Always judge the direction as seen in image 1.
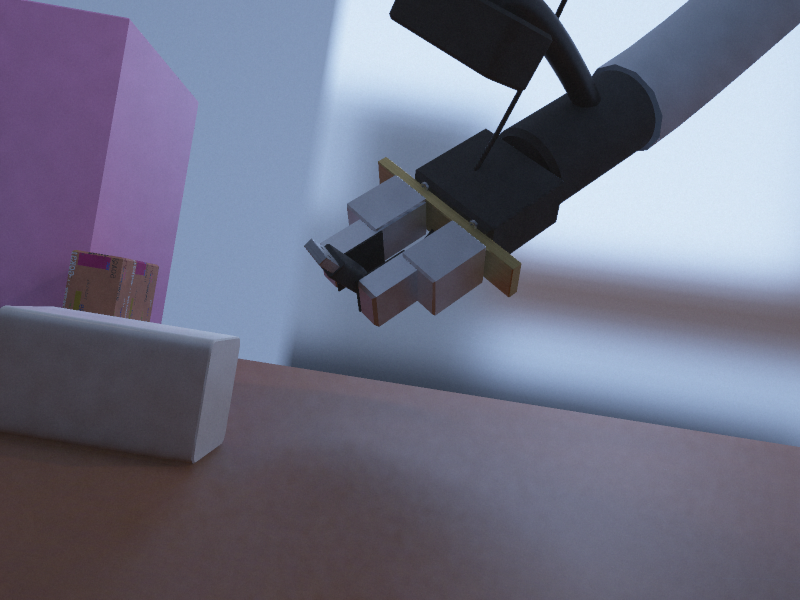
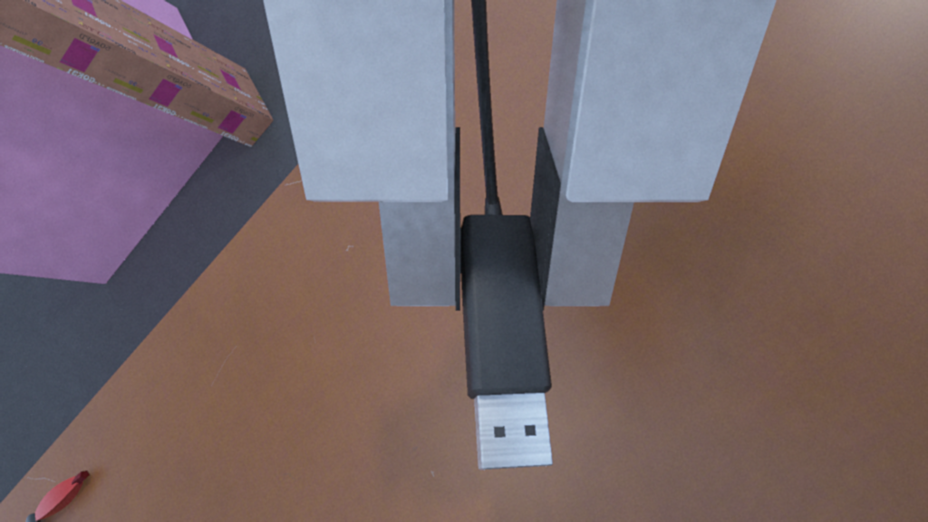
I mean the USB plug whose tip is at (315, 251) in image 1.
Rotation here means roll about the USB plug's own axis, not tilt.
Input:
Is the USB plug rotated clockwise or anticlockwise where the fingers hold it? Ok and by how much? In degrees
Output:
7° clockwise
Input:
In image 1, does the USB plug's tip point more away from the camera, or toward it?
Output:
Toward
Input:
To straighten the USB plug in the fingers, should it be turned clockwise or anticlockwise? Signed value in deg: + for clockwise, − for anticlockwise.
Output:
-7
